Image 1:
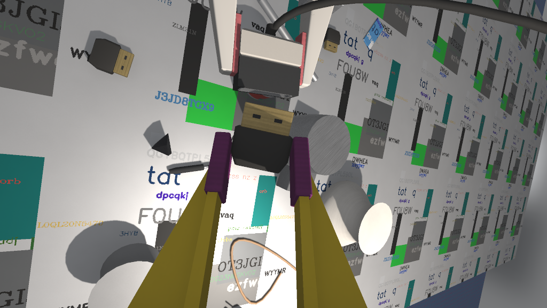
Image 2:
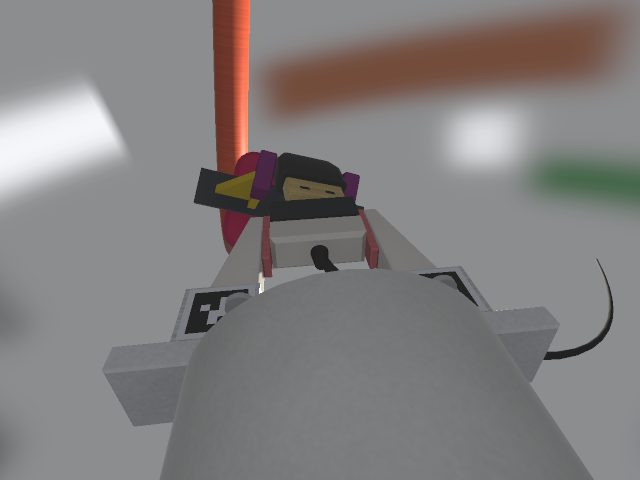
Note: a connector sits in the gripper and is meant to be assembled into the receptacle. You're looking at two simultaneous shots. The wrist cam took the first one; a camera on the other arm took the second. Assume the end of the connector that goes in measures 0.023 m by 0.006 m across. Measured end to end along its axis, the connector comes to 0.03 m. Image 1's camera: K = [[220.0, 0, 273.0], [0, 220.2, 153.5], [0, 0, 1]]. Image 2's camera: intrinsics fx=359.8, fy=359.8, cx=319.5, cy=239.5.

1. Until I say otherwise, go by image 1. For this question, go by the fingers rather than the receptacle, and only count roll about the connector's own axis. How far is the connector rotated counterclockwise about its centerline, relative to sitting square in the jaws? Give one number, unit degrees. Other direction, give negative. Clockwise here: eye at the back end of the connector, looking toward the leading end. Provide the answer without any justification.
0.9

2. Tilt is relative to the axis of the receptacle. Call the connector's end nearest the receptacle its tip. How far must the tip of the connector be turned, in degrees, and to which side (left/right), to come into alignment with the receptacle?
7.4 degrees, left

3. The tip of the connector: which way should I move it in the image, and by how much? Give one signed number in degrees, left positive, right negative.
7.4°

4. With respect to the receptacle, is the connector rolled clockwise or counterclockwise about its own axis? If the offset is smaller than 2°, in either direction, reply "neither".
counterclockwise

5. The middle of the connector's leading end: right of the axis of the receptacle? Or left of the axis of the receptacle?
right

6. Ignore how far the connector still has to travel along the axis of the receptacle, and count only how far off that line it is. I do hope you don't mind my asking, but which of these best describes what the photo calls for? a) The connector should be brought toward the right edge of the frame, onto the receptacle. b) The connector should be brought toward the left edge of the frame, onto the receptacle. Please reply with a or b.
b

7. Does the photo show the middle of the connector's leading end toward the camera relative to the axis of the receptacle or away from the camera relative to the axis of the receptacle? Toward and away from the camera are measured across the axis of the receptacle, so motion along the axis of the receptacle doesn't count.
away

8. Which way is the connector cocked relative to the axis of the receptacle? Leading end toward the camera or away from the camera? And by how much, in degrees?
toward, 5.5°

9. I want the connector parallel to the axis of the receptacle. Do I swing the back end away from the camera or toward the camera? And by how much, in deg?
toward, 5.5°
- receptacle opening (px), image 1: [265, 93]
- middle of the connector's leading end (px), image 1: [269, 107]
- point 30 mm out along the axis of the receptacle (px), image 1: [260, 157]
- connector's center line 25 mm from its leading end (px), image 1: [259, 158]
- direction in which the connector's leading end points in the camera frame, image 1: [0.21, -0.96, -0.17]
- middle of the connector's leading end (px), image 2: [317, 204]
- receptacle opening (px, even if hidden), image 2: [312, 213]
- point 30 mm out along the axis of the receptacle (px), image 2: [306, 178]
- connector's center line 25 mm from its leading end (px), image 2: [306, 170]
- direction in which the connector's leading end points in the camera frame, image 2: [0.20, 0.64, -0.74]
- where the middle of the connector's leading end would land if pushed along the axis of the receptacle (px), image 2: [319, 213]
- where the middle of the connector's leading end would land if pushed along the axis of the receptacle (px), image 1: [270, 93]
